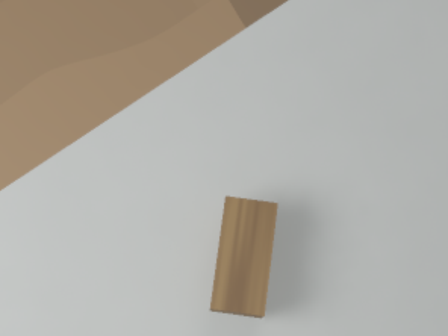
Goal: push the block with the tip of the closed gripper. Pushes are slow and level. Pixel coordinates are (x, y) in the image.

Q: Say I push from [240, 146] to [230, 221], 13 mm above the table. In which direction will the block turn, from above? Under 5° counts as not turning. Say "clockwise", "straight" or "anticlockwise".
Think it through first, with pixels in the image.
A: In the image, it goes mostly down.
The center of mass is at [243, 257].
The push's line passes left of the center of mass.
Pushing down, left of the center of mass, turns it counterclockwise.
Answer: anticlockwise
